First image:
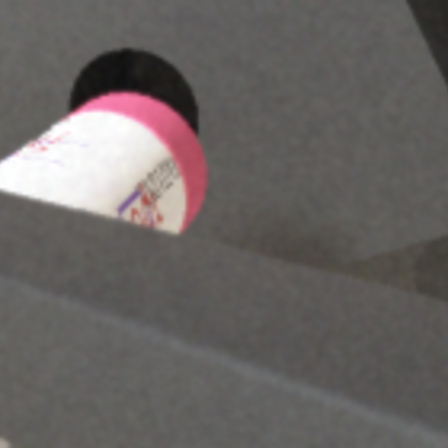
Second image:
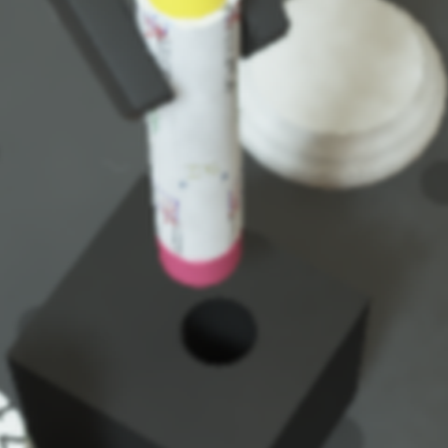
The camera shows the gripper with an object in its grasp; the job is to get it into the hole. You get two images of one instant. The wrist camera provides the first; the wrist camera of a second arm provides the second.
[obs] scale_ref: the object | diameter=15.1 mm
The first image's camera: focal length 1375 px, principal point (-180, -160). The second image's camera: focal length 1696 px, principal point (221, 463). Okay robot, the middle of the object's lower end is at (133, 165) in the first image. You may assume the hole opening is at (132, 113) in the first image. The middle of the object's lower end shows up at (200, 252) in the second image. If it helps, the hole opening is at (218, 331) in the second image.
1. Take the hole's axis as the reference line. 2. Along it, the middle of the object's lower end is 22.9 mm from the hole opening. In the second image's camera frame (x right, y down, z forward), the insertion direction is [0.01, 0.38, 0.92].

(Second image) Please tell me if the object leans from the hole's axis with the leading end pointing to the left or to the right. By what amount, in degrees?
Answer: 0 degrees
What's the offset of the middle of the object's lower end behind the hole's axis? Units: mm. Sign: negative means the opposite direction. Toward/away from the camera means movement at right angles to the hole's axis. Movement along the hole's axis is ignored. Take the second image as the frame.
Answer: 5.2
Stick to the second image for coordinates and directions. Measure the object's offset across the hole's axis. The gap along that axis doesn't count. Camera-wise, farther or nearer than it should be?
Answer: Farther
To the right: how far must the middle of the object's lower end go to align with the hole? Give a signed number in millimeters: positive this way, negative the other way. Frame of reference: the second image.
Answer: 3.0
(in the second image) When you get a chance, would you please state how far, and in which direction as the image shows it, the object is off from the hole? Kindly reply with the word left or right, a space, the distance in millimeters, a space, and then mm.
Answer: left 3.0 mm
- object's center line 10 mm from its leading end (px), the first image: (106, 190)
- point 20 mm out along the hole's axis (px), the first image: (83, 152)
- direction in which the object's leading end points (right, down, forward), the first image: [0.46, -0.02, 0.89]
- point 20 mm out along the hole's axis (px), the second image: (217, 283)
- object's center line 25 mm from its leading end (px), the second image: (197, 181)
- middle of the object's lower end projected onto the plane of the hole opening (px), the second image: (203, 309)
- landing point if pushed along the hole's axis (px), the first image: (183, 119)
